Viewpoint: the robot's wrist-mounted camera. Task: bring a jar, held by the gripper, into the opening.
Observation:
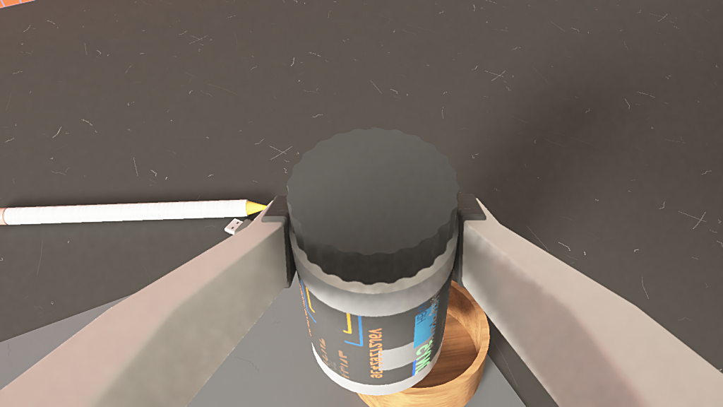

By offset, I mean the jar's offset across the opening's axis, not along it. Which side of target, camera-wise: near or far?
Near.
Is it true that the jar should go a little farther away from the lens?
Yes
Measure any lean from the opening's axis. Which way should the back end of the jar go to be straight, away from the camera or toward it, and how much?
Away from the camera, 4.8 degrees.
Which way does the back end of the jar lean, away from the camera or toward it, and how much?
Toward the camera, 4.8 degrees.
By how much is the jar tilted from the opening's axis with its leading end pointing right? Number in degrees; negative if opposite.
-0.2
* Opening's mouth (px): (415, 327)
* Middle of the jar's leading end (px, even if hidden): (377, 334)
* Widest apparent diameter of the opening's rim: 133 px
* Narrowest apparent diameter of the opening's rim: 111 px
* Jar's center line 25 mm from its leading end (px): (375, 295)
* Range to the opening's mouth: 21.6 cm
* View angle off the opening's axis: 34.1 deg
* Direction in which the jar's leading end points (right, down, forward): [0.03, 0.66, 0.75]
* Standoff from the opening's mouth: 9.2 mm
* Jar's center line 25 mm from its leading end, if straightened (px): (375, 289)
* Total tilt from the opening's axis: 4.8 deg
